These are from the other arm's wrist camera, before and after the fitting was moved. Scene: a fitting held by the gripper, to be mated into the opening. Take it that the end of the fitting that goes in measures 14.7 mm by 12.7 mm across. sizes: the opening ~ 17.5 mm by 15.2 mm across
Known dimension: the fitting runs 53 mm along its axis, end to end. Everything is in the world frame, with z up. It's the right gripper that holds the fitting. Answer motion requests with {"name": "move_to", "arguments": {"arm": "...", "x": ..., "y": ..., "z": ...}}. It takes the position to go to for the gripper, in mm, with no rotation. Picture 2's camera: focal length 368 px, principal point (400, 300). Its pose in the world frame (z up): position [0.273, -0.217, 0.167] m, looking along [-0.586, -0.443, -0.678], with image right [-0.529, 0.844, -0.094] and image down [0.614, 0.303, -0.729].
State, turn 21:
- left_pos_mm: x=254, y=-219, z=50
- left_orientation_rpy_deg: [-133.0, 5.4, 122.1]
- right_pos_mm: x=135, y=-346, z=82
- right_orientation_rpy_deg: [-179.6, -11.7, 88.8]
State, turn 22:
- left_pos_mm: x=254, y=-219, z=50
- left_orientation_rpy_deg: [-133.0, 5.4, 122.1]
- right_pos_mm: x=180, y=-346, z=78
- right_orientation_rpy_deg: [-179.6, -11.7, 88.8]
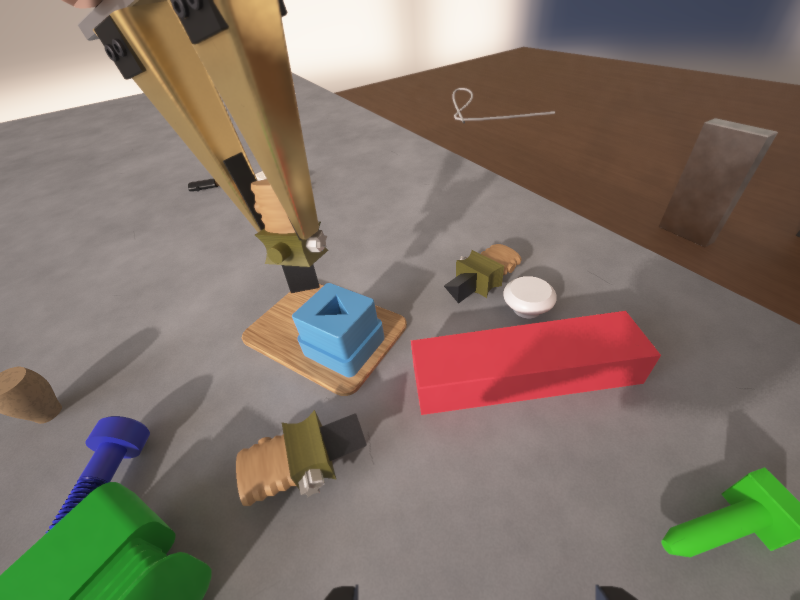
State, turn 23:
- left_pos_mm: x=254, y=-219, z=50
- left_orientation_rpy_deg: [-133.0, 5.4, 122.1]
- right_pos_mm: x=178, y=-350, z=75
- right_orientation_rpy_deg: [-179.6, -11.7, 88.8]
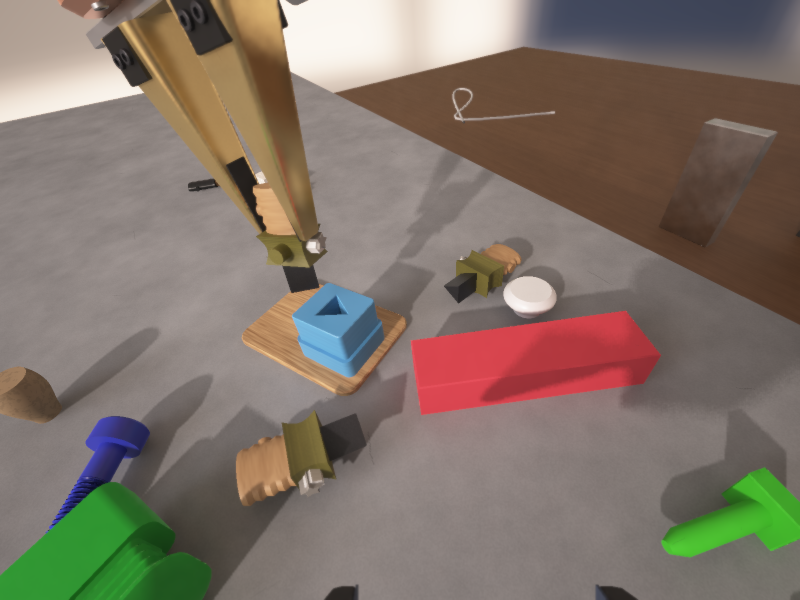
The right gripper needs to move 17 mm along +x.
{"name": "move_to", "arguments": {"arm": "right", "x": 195, "y": -350, "z": 75}}
